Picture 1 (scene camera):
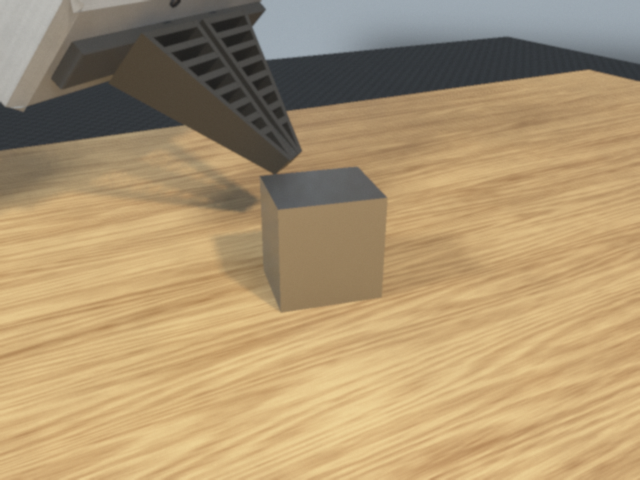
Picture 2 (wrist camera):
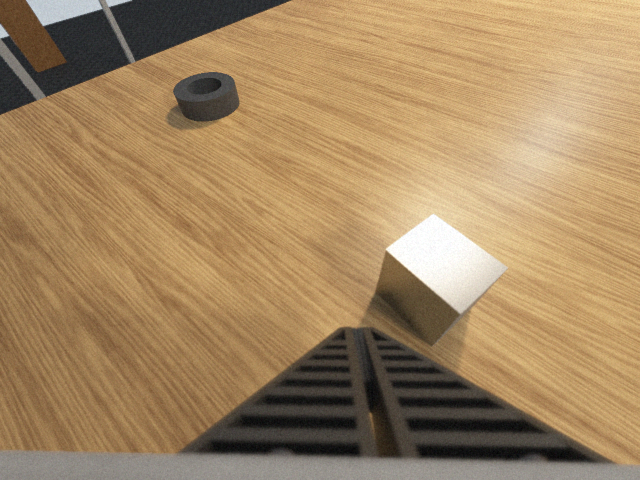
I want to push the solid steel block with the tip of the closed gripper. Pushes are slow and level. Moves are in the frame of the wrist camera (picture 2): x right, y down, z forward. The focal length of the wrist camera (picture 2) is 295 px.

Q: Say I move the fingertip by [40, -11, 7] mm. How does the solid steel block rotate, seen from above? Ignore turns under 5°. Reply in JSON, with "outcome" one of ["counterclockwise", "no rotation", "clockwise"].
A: {"outcome": "counterclockwise"}

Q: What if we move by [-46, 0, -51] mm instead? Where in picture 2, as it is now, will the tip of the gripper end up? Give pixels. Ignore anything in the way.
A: [177, 417]
